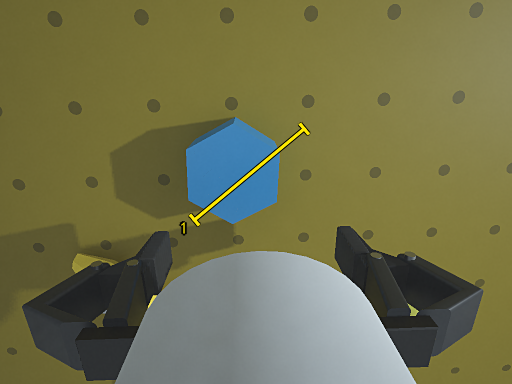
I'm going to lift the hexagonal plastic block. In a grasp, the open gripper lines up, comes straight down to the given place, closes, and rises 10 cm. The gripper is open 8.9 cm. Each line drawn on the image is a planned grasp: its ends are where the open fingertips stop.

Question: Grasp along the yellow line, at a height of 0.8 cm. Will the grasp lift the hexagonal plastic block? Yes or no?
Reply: Yes
